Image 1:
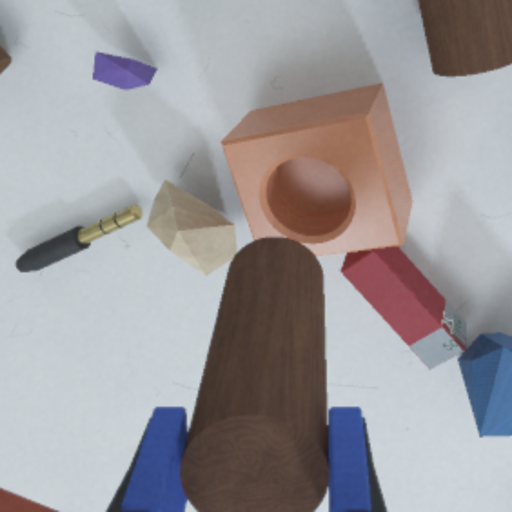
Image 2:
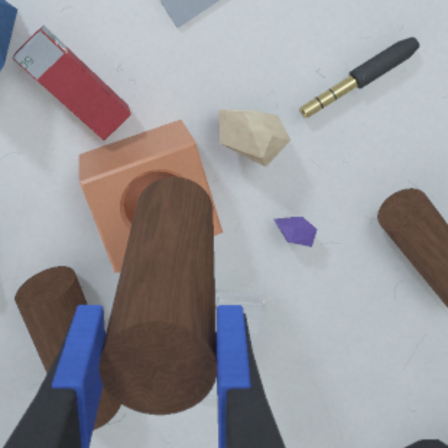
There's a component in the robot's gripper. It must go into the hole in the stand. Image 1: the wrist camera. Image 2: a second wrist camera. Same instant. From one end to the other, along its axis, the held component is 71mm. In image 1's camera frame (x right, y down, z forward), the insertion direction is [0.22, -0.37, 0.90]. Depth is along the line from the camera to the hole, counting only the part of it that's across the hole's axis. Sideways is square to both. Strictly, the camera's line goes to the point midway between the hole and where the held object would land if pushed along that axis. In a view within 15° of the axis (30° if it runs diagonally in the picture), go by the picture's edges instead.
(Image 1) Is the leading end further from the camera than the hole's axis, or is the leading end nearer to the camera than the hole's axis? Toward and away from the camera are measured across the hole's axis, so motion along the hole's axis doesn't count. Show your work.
Image 1: leading end at [275, 280], hole at [306, 200]
Image 2: leading end at [174, 211], hole at [158, 204]
Let g be the gap along the axis, d the offset away from image 1's camera, and s the offset to the right in image 1
s ≈ 2.9 mm
In image 1 it looks 23.8 mm out along the axis: 0.49 g + 0.87 d - 0.01 s = 23.8
In image 2 it looks 4.1 mm out along the axis: 0.45 g - 0.68 d - 0.57 s = 4.1
Solving: g = 29.3 mm, d = 10.9 mm
Answer: Further
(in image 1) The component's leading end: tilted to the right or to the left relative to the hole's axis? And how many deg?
Left, 10 deg
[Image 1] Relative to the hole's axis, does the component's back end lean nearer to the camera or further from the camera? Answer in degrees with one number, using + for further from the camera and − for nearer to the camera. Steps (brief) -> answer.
Leading end at [275, 280]
50 mm back along its center line: [262, 400]
If it were straight, that would be at [210, 407]
The difference has a component of 26.1 px nearer to the camera
At about 3.5 px/mm, that's 26.1 / 3.5 = 7.5 mm
Its back end leans asin(7.5 / 50) = 9° that way, so its leading end points further from the camera
Answer: -9
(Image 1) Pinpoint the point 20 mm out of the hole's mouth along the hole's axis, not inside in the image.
[290, 230]
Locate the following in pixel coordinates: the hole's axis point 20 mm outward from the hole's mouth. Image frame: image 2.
[165, 228]
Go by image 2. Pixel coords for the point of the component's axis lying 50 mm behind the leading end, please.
[164, 308]
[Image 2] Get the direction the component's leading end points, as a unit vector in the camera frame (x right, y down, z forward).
[0.00, -0.32, 0.95]
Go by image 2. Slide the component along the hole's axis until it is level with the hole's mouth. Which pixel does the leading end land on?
[162, 178]
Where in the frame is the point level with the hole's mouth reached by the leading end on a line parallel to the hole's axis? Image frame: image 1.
[300, 230]
